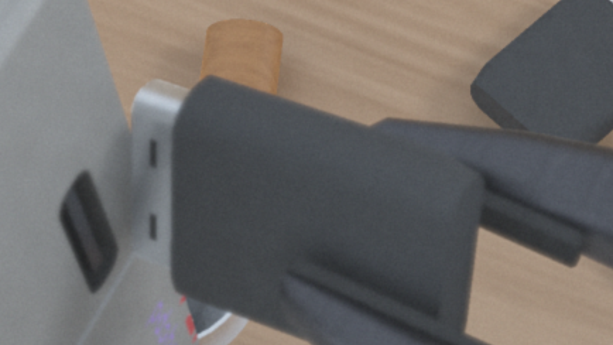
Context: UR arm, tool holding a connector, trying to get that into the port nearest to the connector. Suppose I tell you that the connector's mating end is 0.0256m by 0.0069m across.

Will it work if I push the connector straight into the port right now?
Not yet. Tilt the connector's tail end 4 degrees toward the bottom of the picture and 5 degrees away from the viewer, pivoting on its tip. Twist it 28 degrees anticlockwise, as seen from its tail end. Shift the connector 10 mm toward the bottom of the picture and 5 mm toward the viewer. Then guide it straight in.

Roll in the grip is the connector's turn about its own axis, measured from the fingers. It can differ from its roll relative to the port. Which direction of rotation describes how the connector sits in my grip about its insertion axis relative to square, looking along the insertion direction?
Clockwise

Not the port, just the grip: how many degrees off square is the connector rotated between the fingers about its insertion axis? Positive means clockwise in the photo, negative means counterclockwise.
28°

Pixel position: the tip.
(145, 169)

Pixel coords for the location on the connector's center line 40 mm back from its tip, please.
(430, 269)

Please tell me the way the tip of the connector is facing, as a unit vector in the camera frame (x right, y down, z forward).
[-0.89, -0.32, 0.32]

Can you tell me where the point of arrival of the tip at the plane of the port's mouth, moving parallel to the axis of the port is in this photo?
(134, 165)
